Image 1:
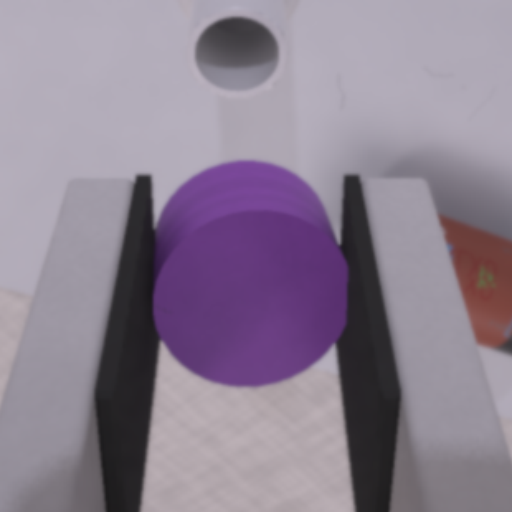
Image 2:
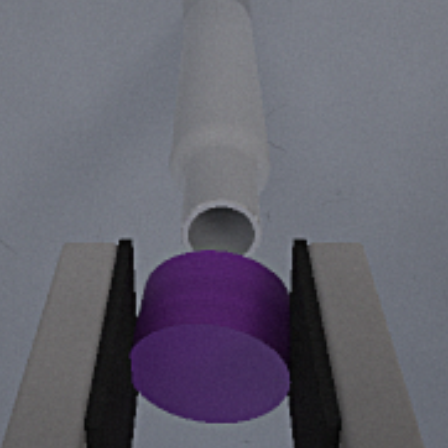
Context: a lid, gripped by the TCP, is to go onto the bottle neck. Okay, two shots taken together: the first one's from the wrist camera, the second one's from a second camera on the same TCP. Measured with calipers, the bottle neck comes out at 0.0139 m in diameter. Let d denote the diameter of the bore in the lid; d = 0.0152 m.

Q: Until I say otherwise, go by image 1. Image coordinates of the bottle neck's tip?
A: (237, 54)
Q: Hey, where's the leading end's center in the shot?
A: (242, 240)
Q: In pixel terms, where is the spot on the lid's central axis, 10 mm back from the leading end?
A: (252, 293)
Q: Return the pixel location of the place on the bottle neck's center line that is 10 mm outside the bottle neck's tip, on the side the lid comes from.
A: (236, 93)
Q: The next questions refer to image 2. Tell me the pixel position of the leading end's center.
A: (217, 300)
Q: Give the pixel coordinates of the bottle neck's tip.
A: (221, 234)
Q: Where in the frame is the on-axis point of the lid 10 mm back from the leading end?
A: (209, 367)
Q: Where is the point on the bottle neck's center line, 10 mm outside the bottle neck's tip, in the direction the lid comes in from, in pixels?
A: (221, 273)
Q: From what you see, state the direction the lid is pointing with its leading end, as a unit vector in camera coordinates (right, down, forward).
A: [0.10, -0.56, 0.82]
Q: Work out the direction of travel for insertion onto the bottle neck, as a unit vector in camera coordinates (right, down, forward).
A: [0.00, -0.41, 0.91]
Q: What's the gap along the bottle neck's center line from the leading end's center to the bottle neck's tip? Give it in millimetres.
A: 27 mm
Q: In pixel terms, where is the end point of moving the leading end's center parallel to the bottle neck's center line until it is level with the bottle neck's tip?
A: (216, 190)
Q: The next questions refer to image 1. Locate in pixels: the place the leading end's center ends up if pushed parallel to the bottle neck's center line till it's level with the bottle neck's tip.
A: (243, 110)
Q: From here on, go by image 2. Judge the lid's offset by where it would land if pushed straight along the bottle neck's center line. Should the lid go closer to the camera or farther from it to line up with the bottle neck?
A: Farther
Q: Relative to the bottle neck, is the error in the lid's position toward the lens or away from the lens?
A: Toward the lens
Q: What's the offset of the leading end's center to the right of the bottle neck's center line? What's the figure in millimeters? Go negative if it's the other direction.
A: -1
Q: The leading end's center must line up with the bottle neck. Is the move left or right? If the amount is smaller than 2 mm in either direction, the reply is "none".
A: none
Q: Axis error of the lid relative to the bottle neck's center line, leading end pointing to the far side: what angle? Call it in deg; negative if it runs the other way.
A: -10.0
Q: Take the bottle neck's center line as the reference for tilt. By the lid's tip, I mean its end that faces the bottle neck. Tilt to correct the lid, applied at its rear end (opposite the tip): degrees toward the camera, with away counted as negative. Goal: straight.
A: 10.0°
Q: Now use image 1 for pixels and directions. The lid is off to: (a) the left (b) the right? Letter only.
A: b
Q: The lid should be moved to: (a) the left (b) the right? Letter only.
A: a
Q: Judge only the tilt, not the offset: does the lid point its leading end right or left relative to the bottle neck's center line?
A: left
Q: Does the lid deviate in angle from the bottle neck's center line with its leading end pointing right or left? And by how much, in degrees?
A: 5.7° left
